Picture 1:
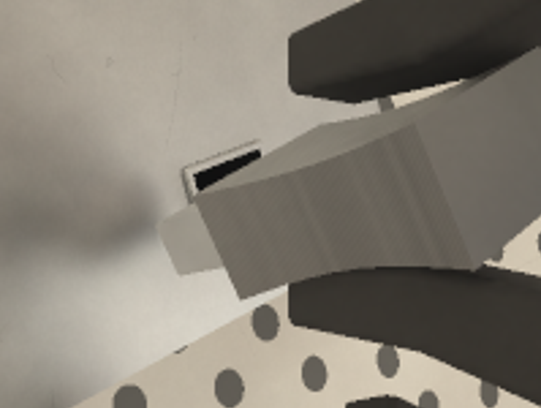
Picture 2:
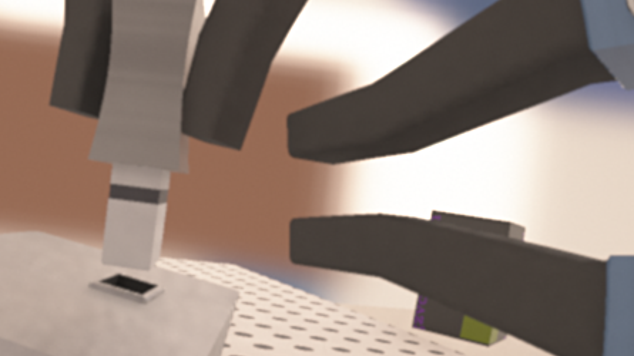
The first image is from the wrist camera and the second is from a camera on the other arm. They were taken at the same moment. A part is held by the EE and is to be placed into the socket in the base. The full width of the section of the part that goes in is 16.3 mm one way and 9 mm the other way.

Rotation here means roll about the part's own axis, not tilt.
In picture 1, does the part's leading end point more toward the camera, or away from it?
away
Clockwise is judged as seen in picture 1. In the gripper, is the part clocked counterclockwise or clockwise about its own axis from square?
counterclockwise
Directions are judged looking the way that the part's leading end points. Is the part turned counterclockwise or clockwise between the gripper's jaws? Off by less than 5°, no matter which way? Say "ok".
counterclockwise
